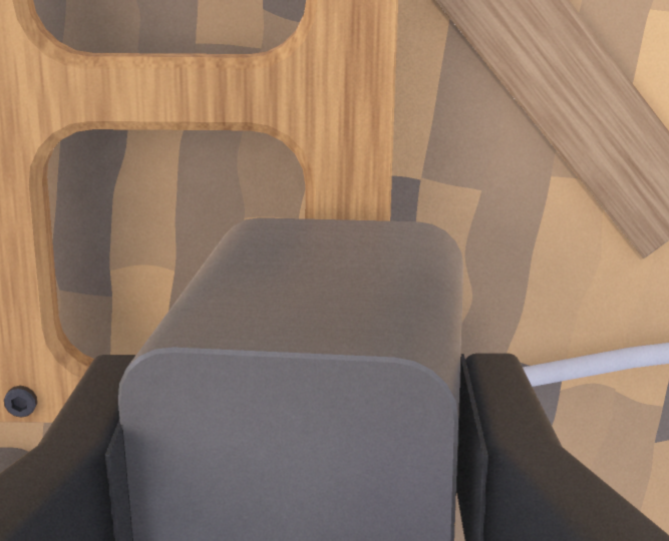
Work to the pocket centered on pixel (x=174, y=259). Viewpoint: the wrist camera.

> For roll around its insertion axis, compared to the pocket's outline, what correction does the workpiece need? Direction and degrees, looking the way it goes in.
Clockwise 2°
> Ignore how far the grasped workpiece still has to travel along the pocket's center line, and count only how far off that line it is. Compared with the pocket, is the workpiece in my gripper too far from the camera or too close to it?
It's too far from the camera.
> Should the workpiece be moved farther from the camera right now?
No
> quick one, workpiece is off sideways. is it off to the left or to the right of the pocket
to the right
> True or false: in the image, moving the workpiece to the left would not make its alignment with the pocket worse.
True
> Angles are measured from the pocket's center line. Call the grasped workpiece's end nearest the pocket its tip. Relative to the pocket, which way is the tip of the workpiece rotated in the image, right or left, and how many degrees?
Right, 8 degrees
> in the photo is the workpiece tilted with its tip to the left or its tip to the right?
right
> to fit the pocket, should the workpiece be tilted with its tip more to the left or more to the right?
left
